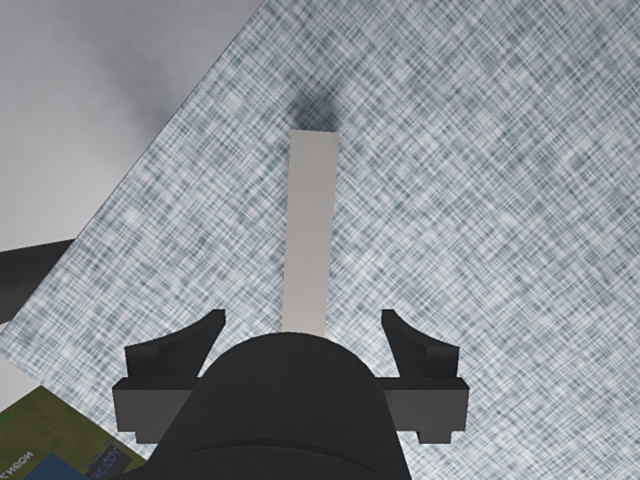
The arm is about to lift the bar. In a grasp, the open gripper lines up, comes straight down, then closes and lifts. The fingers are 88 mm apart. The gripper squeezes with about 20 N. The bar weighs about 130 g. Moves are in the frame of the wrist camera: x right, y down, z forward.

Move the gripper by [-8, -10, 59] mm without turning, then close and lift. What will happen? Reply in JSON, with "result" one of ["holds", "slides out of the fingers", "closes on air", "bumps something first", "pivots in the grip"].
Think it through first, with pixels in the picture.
Open fingertips: [241, 282] and [353, 282]
Their height above the table: 13 mm
Way in: clear.
The fingers overlap it by 8 mm from their tips.
Width at the pads: 34 mm
Once gripped, the pads press on it head-on.
Weight: about 130 g
Center of mass: [306, 275], 6 mm horizontally from the middle of where it's gripped
The pads can hold that.
Answer: {"result": "holds"}
